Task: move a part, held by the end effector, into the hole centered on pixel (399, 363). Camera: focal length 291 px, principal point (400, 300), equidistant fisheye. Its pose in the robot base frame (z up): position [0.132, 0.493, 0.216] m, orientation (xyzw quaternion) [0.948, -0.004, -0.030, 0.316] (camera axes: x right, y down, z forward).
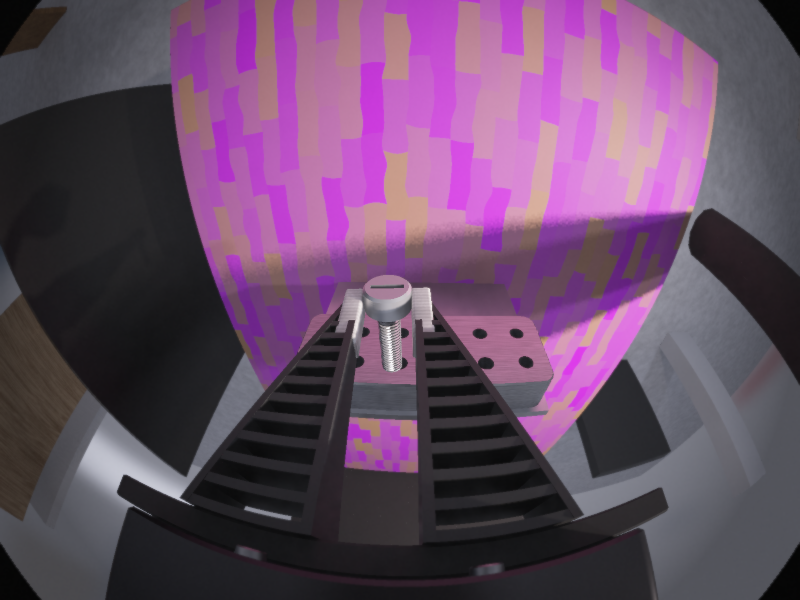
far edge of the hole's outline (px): (398, 356)
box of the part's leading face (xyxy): [382, 357, 401, 372]
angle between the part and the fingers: 90.0°
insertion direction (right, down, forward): [0.03, 0.80, 0.60]
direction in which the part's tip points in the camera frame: [0.03, 0.80, 0.60]
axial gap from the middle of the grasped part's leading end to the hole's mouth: 31 mm
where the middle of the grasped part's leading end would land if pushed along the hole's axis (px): (395, 407)
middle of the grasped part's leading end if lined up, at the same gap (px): (397, 318)
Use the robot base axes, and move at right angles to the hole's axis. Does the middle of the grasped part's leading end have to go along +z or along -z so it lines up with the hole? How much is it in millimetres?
-z, 28 mm
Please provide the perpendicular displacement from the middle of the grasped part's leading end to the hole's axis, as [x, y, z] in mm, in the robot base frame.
[0.4, 0.0, -28.0]
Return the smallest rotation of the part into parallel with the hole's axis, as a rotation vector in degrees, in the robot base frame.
[0, 0, 0]
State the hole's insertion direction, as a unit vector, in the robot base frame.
[0.00, -1.00, 0.00]
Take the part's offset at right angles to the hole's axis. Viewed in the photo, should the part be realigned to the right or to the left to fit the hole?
Right
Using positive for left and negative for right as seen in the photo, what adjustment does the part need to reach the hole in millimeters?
-3 mm
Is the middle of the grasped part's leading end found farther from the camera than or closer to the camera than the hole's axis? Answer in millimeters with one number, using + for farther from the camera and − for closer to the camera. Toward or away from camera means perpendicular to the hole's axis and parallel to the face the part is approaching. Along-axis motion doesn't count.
-28
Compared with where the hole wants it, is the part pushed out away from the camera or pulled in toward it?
Pulled in
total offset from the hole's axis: 28 mm
